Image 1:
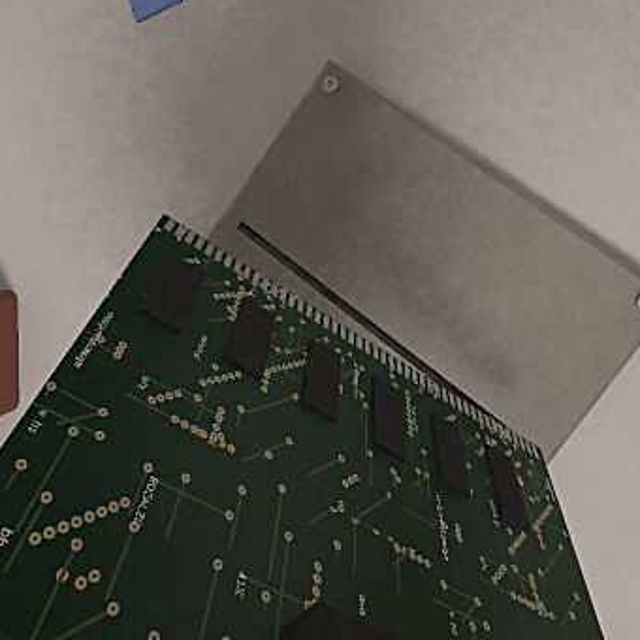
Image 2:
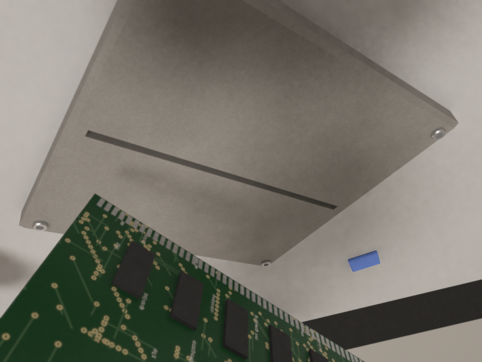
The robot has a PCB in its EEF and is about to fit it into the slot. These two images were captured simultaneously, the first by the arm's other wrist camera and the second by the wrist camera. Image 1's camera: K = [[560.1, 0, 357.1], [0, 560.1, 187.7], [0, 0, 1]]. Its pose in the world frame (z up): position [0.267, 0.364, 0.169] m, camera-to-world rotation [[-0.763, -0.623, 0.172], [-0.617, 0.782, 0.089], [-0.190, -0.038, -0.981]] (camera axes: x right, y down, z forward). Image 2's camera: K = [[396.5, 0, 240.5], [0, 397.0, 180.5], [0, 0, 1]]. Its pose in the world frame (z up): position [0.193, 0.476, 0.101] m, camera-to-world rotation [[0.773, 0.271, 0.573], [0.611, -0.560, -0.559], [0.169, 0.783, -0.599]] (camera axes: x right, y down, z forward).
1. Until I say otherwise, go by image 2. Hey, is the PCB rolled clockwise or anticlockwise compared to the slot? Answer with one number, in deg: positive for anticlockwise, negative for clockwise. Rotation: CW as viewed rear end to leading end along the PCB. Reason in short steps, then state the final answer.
Across its leading end, its midline runs from (102, 200) to (357, 359)
Matched to the slot, that would run from (95, 211) to (365, 351)
So it's rolled about 5° clockwise
Answer: -5
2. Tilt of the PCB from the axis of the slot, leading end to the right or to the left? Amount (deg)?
7° right
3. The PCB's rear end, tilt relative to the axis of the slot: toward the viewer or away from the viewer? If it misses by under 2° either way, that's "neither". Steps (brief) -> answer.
If it were straight, the PCB would be seen about 68° from end-on
It's seen about 40° from end-on
Its rear end leans 68 - 40 = 28° toward the viewer, so its leading end points away from the viewer
Answer: toward
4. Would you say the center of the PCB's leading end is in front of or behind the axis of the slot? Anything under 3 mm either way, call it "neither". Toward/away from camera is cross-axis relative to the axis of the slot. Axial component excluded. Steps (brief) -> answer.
Image 2: leading end at (242, 287), slot at (236, 178)
Image 1: leading end at (369, 345), slot at (377, 331)
Let g be the gap along the axis, d the offset away from image 2's camera, and s the offset to the right in image 2
s ≈ -4.4 mm
In image 2 it looks 30.5 mm out along the axis: 0.79 g + 0.61 d + 0.01 s = 30.5
In image 1 it looks 3.0 mm out along the axis: 0.26 g - 0.73 d + 0.63 s = 3.0
Solving: g = 35.1 mm, d = 4.6 mm
Answer: behind
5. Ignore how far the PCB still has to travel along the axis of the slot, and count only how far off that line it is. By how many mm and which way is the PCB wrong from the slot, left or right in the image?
4.4 mm left
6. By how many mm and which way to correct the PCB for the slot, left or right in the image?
4.4 mm right
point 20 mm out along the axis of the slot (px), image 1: (363, 350)
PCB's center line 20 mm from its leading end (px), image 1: (370, 426)
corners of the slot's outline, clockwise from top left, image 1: (246, 224), (530, 444), (524, 452), (241, 231)
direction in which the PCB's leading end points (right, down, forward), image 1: [0.01, -0.43, 0.90]
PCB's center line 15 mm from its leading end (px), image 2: (242, 328)
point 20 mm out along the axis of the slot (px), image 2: (247, 231)
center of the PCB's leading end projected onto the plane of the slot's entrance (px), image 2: (224, 188)
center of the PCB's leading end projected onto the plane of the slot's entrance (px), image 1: (392, 313)
